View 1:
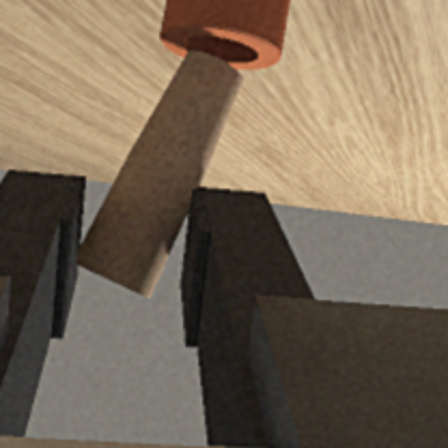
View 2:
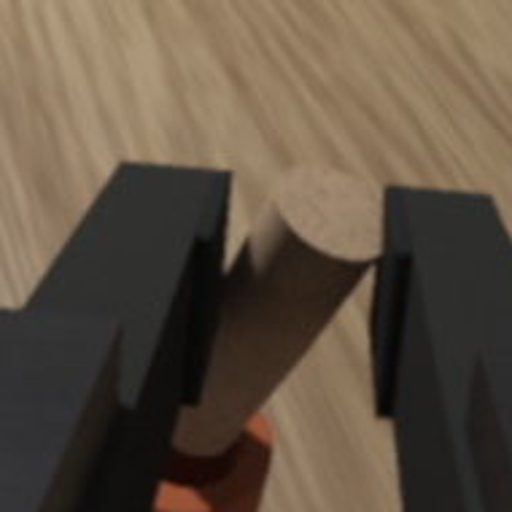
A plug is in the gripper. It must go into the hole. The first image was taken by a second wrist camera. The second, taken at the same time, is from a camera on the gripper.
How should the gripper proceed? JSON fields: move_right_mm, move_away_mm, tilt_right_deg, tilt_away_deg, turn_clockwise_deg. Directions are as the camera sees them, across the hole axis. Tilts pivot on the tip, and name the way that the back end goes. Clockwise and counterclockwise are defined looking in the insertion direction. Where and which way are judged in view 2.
{"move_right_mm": -0.1, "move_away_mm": -1.6, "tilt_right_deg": -15, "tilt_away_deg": -1, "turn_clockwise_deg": 0}
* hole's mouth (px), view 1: (219, 50)
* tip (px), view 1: (215, 67)
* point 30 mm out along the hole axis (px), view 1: (187, 230)
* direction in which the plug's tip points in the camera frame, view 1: [0.42, -0.88, 0.21]
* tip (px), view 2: (197, 418)
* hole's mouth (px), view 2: (191, 441)
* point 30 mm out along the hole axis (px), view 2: (223, 273)
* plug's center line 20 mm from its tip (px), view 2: (263, 318)
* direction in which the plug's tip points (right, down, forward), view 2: [-0.49, 0.71, 0.51]
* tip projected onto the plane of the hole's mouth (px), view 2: (194, 430)
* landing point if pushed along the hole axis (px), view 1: (217, 52)

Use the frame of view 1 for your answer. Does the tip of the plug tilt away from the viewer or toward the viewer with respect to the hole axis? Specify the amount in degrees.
0°
